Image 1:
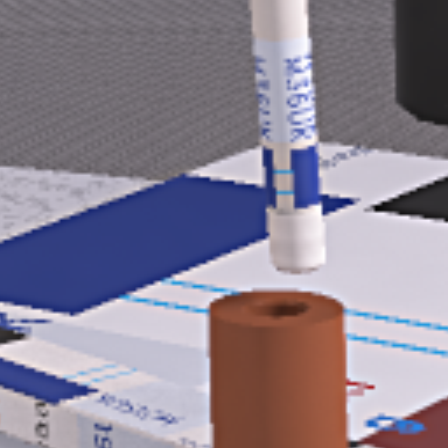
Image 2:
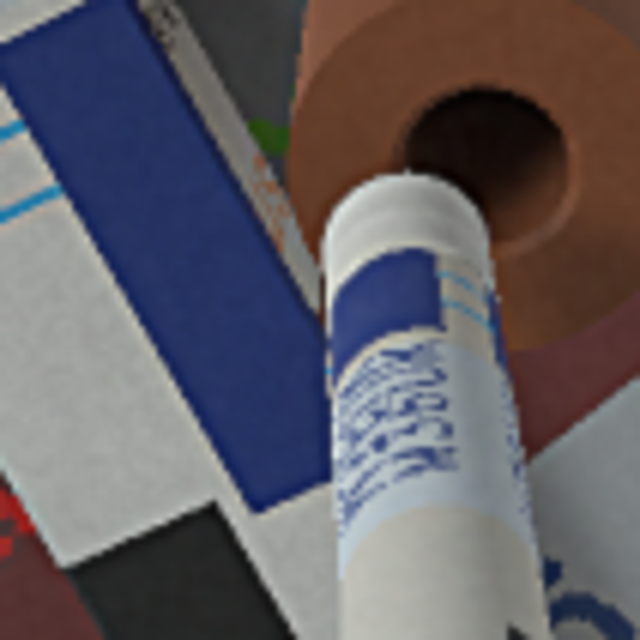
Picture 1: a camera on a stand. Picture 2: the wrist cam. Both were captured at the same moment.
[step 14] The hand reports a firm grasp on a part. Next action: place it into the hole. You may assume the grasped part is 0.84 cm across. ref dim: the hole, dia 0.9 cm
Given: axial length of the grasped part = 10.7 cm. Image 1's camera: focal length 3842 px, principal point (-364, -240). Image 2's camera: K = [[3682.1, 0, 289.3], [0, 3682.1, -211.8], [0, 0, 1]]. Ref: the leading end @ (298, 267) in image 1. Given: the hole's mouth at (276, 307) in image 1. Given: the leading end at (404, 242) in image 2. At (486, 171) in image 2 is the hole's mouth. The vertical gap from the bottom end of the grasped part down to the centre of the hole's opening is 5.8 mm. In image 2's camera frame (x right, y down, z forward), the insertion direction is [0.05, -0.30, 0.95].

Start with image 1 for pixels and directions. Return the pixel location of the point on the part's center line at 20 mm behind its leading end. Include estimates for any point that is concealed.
(289, 144)
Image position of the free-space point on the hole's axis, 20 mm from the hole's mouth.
(273, 183)
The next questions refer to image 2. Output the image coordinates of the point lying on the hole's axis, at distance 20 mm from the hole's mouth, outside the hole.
(485, 339)
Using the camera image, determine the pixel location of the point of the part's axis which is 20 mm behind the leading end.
(422, 411)
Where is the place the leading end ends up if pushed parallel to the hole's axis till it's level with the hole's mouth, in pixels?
(407, 196)
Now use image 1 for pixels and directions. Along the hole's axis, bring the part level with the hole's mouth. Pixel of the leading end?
(299, 303)
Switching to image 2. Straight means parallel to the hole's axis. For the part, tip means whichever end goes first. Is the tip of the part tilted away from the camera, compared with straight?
Yes
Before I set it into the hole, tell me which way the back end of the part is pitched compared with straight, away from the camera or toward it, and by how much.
Toward the camera by 2°
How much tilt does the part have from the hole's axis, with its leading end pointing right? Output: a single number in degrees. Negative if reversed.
-3
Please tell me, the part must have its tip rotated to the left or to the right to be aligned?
To the right.
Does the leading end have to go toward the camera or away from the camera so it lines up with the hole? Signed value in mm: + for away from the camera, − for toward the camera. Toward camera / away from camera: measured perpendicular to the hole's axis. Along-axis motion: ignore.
-1.6
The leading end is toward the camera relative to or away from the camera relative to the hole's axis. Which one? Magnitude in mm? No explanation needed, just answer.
away, 1.6 mm
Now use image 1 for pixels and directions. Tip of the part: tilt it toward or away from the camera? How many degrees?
Toward, 3°
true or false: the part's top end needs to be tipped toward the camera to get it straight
false
